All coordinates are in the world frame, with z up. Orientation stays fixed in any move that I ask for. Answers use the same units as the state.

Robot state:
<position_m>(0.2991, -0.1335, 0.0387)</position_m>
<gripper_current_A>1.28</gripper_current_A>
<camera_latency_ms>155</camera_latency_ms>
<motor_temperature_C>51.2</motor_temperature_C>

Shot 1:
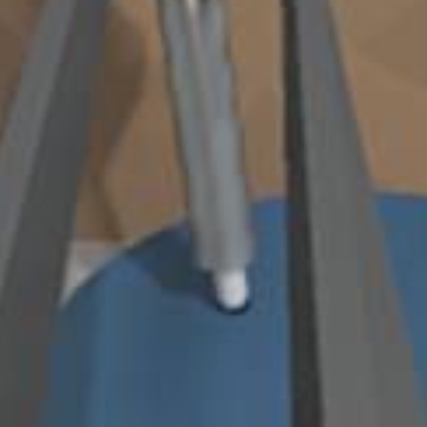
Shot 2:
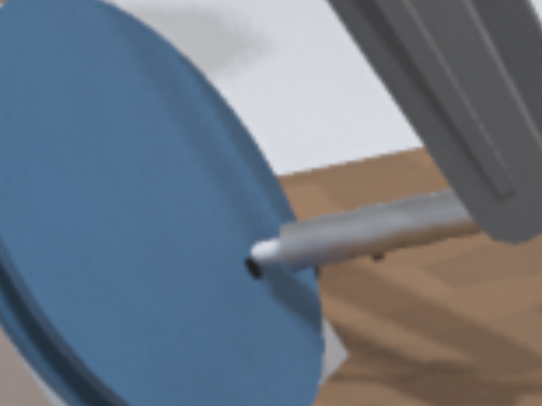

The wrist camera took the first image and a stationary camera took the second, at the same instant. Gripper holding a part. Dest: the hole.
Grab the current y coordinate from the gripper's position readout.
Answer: -0.1335
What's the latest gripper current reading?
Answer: 1.28 A
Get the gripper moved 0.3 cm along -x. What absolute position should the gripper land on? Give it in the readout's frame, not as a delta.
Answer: (0.2961, -0.1335, 0.0387)
